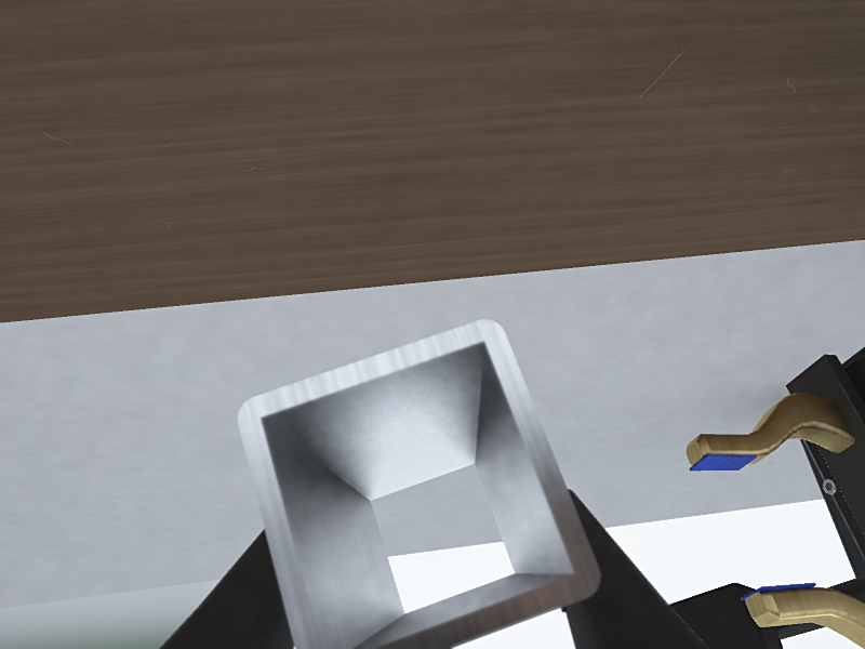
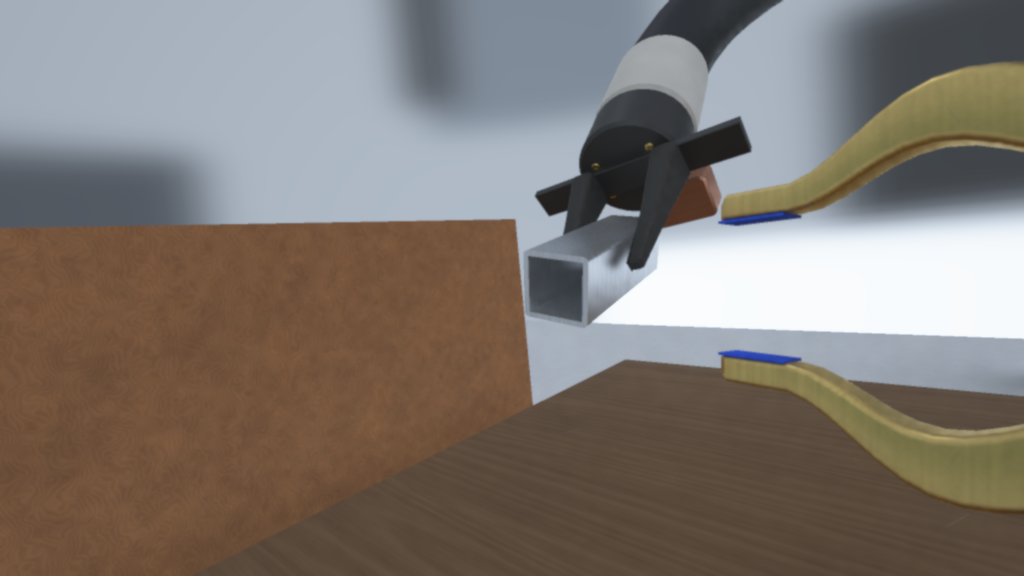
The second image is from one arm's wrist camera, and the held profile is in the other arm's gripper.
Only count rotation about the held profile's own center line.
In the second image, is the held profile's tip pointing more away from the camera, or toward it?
Toward
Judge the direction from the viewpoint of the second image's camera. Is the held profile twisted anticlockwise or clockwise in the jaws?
Clockwise
